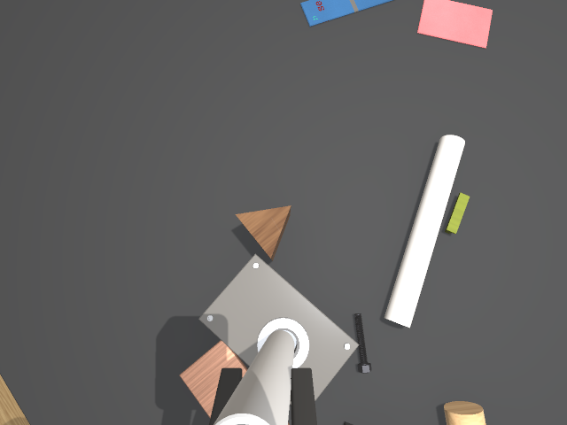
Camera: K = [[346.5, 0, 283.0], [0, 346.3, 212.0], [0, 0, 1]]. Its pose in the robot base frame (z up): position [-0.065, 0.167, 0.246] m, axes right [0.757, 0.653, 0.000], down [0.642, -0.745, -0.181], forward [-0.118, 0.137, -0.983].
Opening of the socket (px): [283, 345]
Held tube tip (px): [280, 345]
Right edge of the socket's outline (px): [297, 345]
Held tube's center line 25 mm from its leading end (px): [277, 353]
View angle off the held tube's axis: 10 deg
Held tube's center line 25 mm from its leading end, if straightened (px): [279, 355]
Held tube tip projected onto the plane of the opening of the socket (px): [280, 341]

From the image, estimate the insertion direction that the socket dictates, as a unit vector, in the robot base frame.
[0.00, 0.00, -1.00]

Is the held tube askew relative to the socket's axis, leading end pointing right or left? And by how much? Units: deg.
3 deg right

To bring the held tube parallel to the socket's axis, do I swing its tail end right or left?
Right

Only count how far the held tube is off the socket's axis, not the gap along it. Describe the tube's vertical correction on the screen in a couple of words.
Move it down

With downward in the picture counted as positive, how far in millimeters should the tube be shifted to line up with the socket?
+2.3 mm

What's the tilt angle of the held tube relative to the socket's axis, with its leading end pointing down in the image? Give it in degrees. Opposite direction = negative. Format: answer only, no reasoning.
2

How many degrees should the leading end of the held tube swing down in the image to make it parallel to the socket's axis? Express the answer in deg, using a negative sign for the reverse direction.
-2

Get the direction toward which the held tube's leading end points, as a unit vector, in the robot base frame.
[0.05, 0.01, -1.00]

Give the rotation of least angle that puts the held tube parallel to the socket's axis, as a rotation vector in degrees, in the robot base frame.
[-1, 3, 0]
